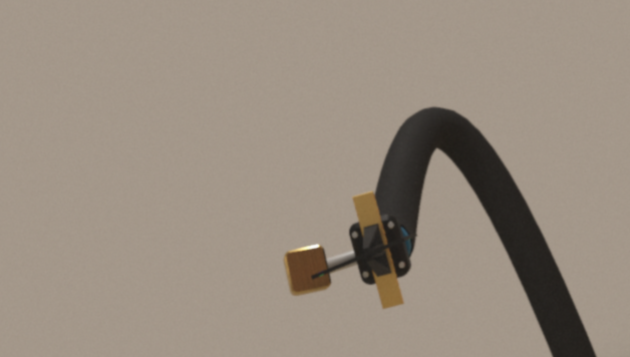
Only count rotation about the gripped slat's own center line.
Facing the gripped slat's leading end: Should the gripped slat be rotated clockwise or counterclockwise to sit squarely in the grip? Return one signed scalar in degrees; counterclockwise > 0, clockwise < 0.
-7

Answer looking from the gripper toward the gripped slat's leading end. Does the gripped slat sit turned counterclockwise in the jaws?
No

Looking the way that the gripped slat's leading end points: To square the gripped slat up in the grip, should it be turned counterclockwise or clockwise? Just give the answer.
Counterclockwise
